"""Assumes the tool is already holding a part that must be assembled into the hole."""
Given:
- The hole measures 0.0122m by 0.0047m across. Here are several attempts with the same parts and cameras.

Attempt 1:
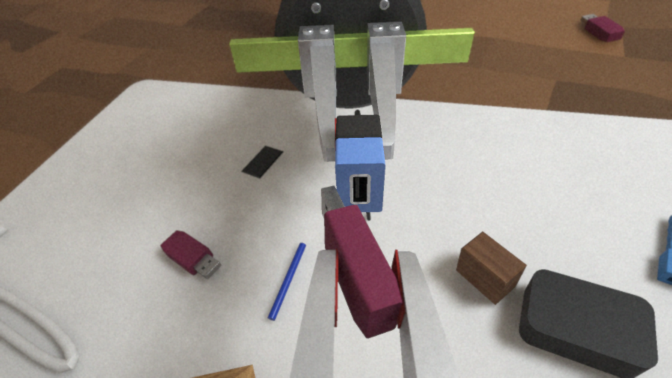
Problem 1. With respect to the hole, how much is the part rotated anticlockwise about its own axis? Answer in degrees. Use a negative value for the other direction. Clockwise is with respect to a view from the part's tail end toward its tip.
-3.3

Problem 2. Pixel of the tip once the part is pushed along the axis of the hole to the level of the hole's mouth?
(328, 188)

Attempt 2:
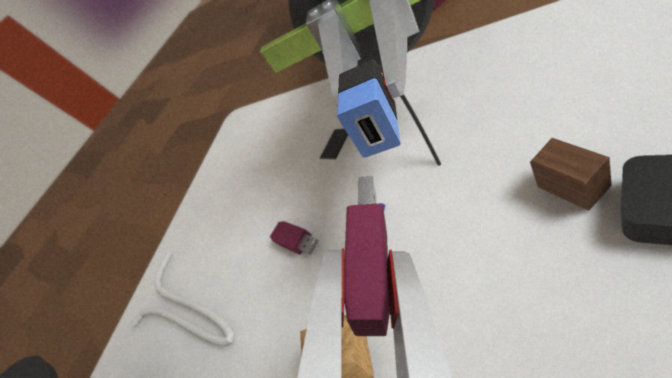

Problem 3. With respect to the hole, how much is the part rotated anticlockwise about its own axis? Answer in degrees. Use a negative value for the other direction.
-17.3

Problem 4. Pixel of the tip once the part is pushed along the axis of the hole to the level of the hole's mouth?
(365, 132)

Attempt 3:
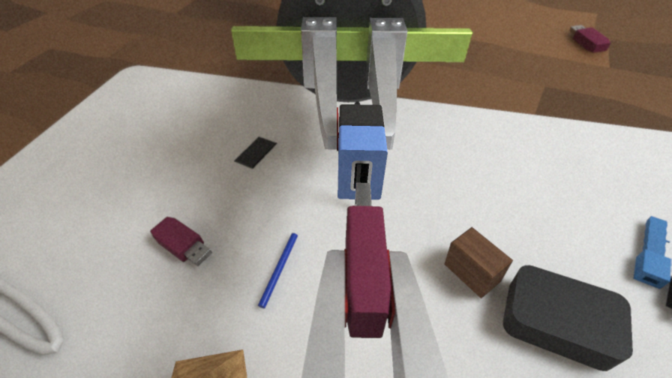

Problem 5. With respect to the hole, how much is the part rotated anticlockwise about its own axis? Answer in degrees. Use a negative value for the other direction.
0.0

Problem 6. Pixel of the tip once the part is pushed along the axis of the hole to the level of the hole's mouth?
(361, 176)

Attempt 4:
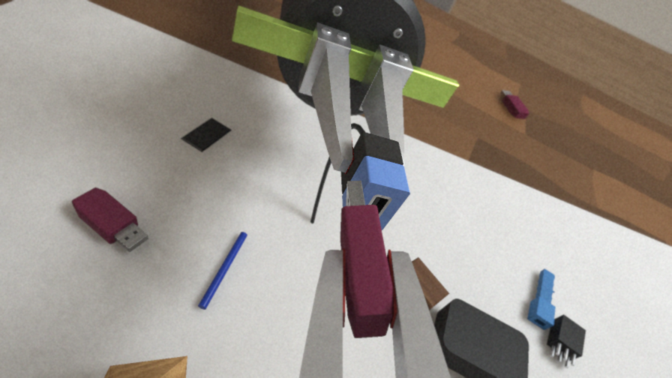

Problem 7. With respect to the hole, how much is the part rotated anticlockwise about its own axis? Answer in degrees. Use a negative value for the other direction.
19.8

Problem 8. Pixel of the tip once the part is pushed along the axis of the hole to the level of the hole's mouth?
(352, 186)

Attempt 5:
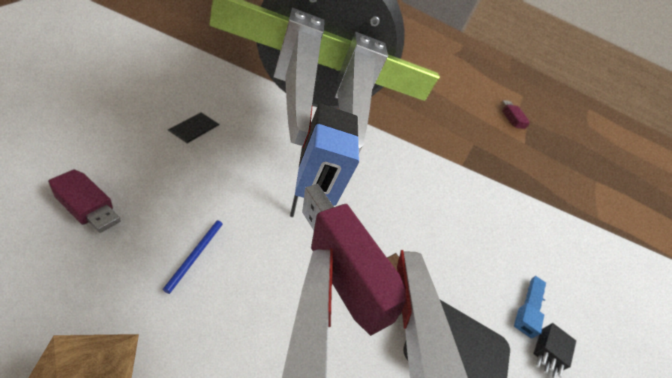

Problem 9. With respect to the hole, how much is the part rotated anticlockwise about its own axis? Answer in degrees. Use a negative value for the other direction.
12.3

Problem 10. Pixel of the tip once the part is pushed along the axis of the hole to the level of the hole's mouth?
(312, 174)

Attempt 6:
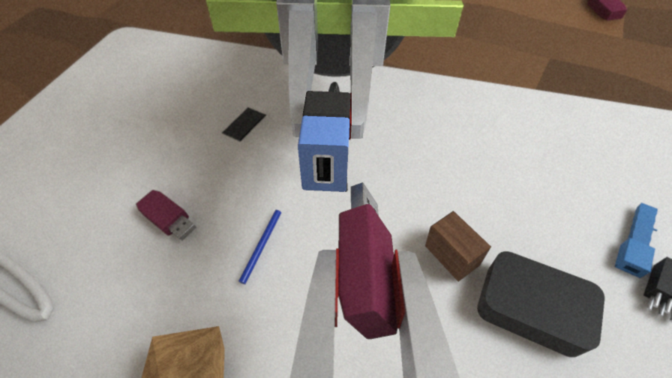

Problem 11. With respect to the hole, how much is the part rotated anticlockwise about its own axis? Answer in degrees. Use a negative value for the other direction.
28.6

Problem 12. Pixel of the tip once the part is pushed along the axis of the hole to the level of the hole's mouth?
(364, 177)
